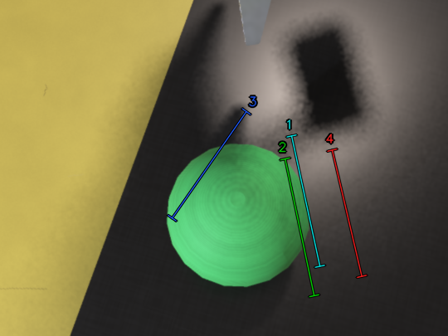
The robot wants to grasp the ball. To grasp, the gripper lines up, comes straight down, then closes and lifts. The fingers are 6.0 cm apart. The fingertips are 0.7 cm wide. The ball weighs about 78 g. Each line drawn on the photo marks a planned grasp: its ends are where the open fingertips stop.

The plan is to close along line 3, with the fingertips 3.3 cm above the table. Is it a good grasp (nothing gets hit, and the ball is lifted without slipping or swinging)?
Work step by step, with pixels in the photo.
Open fingertips: [172, 218] and [246, 111]
Way in: a finger hits the ball at [172, 215].
Answer: No.
